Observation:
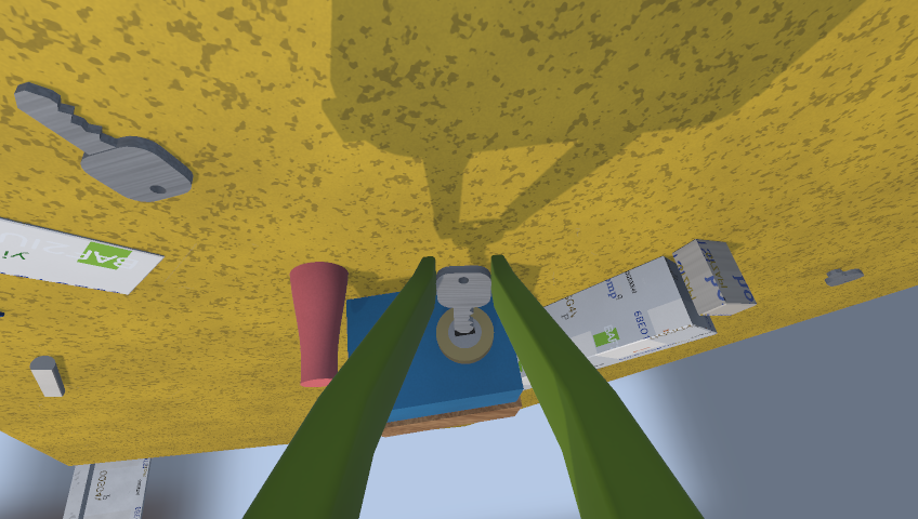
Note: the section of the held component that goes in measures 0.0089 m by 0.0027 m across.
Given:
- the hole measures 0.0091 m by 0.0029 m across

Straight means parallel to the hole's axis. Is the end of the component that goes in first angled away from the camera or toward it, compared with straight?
toward
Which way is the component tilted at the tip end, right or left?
Left
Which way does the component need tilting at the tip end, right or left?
Right
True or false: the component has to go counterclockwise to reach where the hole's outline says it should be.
True.
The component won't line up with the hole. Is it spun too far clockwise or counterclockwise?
It's spun 7.5° too far clockwise.
